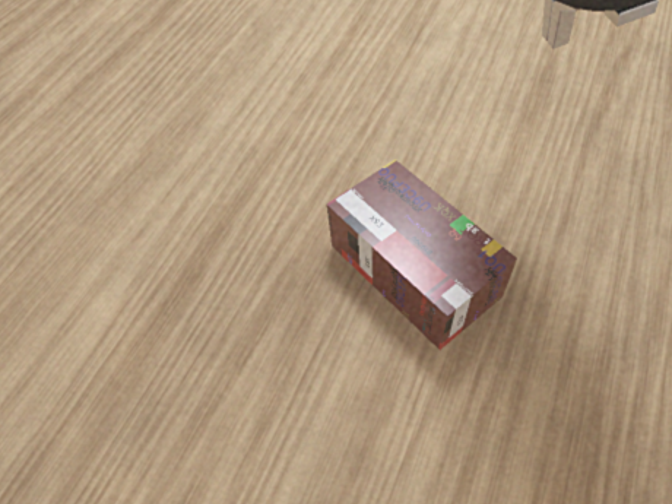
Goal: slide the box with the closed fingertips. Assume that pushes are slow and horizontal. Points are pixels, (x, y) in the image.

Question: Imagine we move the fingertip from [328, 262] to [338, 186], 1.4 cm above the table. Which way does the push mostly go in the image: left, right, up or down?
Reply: up

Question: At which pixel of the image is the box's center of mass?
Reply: [416, 251]

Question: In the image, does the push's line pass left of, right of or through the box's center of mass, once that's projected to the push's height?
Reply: Left of it

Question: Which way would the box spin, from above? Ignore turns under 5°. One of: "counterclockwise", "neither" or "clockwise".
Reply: clockwise
